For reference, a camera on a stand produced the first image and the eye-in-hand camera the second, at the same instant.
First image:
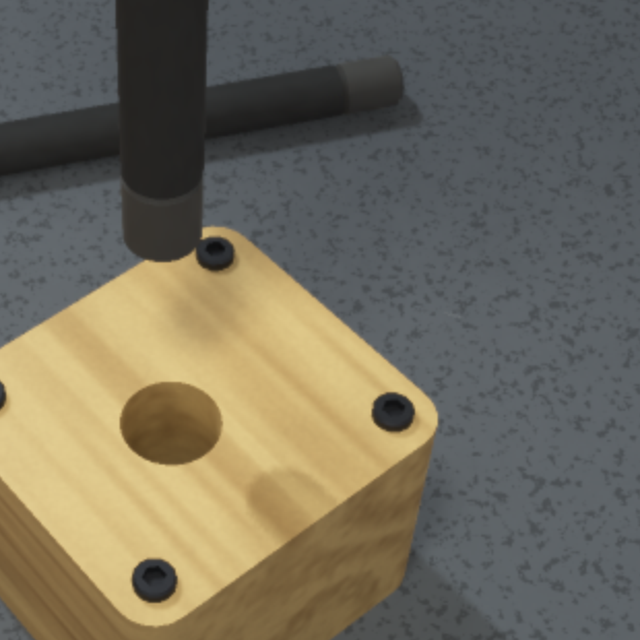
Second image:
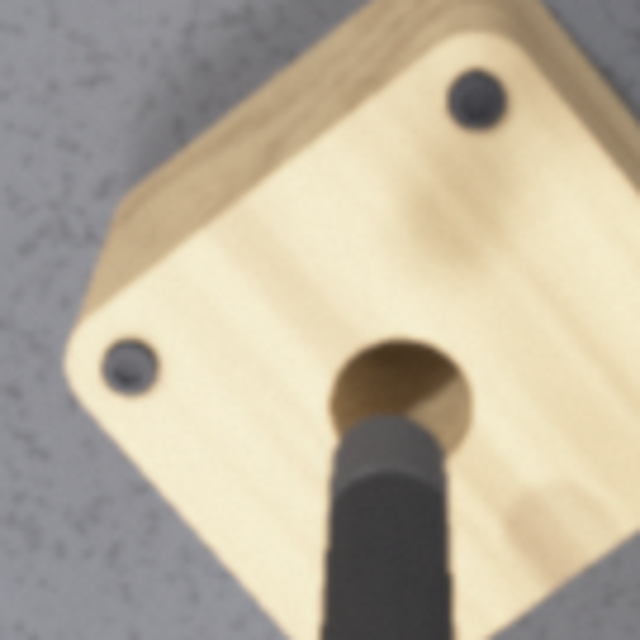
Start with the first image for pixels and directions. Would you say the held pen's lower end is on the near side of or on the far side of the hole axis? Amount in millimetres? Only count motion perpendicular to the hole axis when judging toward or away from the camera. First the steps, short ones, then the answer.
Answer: The first image: leading end at [162, 238], hole at [171, 422]
The second image: leading end at [388, 465], hole at [401, 406]
Let g be the gap along the axis, d the offset away from the first image's camera, and s the offset to the right in the first image
s ≈ -1.0 mm
In the first image it looks 21.2 mm out along the axis: 0.58 g + 0.81 d = 21.2
In the second image it looks 4.5 mm out along the axis: 0.38 g - 0.93 d + 0.01 s = 4.5
Solving: g = 27.6 mm, d = 6.4 mm
Answer: Far side, 6.4 mm

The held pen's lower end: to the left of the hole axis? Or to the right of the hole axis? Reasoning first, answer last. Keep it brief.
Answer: Leading end at [162, 238], hole at [171, 422]
Gap along the axis ≈ 27.5 mm
Pushed straight in, it lands at [162, 381]
Its miss has a component of 8.3 px left
Scale that way ≈ 7.88 px/mm
Offset = 8.3 / 7.88 = 1.1 mm
Answer: Left

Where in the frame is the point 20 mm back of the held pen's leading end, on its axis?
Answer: [161, 111]

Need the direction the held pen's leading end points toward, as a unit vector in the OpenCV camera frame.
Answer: [0.04, 0.65, 0.76]

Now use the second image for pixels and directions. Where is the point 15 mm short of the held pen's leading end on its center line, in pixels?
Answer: [388, 551]

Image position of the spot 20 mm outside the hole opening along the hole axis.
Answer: [401, 502]

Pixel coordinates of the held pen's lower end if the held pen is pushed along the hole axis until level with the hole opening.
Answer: [389, 337]
